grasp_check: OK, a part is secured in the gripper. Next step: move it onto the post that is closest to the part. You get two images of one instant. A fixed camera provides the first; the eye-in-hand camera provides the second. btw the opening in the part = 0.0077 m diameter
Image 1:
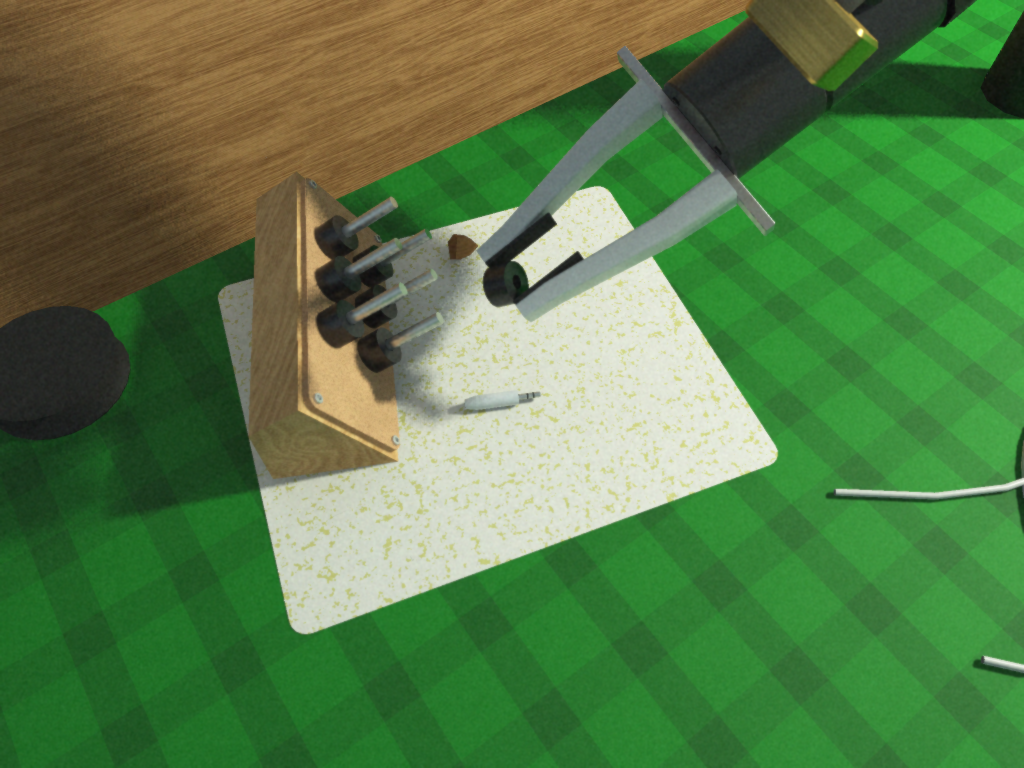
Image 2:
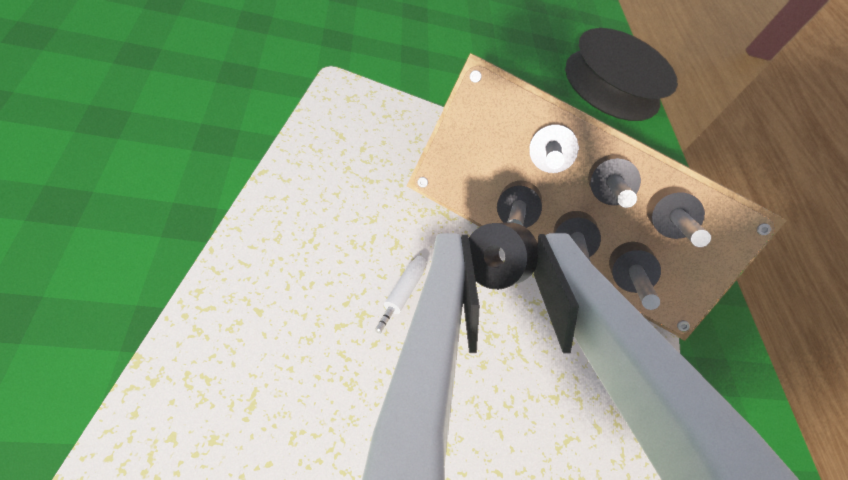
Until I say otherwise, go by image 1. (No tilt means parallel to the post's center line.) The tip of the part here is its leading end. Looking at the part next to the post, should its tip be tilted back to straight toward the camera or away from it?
Its tip should be tilted back toward the camera.
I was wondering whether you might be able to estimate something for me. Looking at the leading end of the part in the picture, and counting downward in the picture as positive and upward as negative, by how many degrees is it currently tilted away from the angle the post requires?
-12°
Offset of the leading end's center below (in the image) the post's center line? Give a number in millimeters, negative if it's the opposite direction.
-0.4
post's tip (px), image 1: (440, 317)
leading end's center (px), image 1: (495, 287)
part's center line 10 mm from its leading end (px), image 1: (509, 283)
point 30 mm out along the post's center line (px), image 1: (484, 293)
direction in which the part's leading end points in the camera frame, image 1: [-0.81, 0.12, 0.58]
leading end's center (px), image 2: (509, 253)
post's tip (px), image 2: (514, 227)
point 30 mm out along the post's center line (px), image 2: (509, 248)
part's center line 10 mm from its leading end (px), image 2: (499, 255)
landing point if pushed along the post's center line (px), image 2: (515, 225)
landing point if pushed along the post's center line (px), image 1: (439, 317)
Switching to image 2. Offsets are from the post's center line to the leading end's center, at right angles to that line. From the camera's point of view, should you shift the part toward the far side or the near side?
The far side
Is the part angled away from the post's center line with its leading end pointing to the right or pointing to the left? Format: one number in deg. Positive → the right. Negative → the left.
+18
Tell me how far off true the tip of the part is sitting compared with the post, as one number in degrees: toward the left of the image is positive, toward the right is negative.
-18°
